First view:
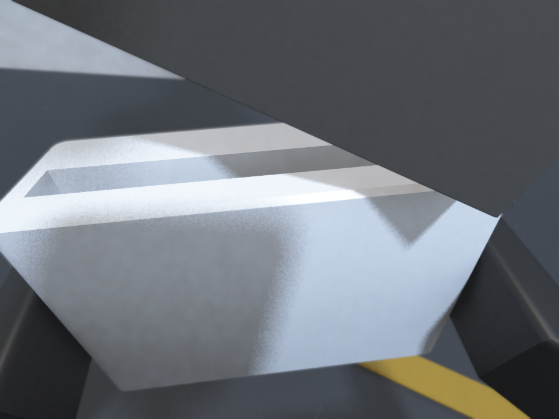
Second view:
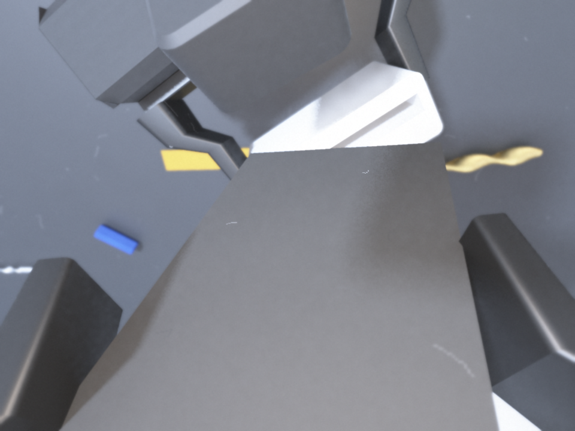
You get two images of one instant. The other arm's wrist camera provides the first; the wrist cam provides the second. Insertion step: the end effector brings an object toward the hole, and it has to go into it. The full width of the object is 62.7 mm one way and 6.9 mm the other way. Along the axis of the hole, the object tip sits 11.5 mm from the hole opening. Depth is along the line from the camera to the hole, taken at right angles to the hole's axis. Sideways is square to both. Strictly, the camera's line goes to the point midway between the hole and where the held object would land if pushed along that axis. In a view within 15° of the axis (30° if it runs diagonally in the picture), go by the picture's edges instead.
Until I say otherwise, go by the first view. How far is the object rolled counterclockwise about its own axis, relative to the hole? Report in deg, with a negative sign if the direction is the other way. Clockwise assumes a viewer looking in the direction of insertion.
-23
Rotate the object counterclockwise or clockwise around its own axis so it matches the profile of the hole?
Counterclockwise
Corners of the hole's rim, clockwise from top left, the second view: (267, 187), (417, 92), (425, 110), (277, 201)
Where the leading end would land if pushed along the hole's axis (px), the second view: (332, 146)
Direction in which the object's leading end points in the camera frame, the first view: [-0.31, 0.74, 0.60]
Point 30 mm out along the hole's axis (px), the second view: (363, 183)
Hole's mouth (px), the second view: (342, 151)
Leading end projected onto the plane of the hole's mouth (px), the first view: (261, 175)
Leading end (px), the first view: (253, 98)
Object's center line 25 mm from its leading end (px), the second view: (325, 199)
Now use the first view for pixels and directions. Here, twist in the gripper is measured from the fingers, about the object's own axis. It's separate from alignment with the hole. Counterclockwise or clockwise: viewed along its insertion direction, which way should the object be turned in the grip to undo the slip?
It should be turned clockwise in the grip.
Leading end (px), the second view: (338, 156)
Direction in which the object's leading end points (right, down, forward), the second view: [0.26, -0.61, 0.75]
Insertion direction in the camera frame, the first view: [0.04, 0.77, 0.63]
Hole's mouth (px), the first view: (244, 164)
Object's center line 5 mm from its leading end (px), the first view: (265, 57)
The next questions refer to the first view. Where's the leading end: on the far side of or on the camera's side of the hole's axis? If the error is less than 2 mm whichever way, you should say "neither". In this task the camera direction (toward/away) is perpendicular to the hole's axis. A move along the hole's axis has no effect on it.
Camera's side
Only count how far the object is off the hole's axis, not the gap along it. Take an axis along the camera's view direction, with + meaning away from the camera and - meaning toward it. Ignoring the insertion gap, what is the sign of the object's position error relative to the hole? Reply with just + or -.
-
